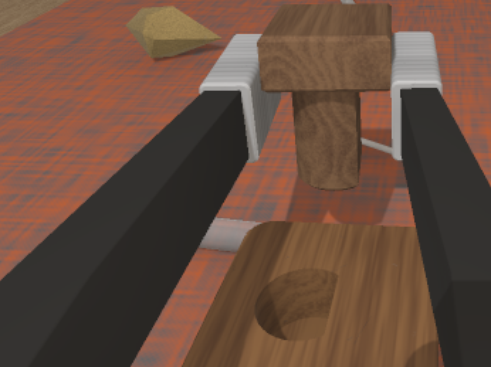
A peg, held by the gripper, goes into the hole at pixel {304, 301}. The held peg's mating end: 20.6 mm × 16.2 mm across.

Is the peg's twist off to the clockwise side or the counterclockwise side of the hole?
counterclockwise
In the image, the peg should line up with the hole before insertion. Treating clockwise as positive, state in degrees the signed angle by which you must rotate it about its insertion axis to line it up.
+5°
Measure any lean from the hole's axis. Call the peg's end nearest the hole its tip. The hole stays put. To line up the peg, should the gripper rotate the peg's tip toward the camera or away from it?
Rotate the tip 2° away from the camera.
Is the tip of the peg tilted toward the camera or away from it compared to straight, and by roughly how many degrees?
Toward the camera, 2°
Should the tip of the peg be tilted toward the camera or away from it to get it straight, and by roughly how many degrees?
Away from the camera, 2°
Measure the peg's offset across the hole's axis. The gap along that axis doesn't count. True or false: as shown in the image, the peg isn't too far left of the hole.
True
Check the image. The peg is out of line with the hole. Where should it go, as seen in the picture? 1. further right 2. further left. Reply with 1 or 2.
2
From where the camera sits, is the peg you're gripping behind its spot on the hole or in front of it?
Behind
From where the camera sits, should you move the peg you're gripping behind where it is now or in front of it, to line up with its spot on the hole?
In front
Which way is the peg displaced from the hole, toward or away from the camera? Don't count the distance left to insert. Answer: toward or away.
away
